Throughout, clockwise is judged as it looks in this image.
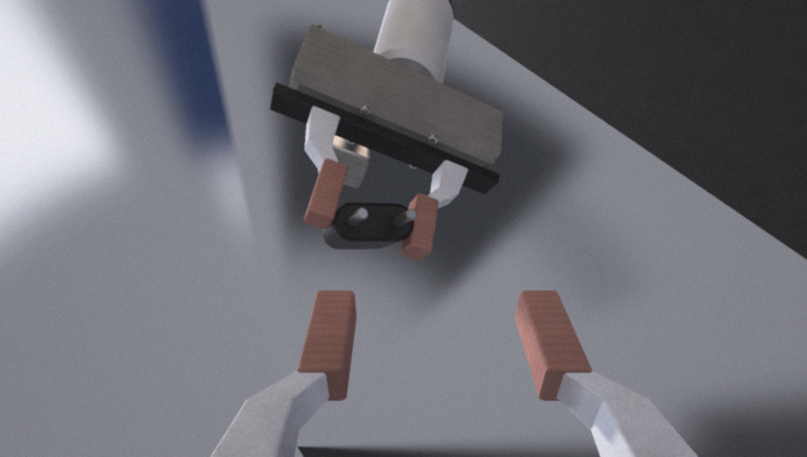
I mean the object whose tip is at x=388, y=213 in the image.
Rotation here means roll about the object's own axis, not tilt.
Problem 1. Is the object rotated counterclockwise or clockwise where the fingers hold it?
counterclockwise
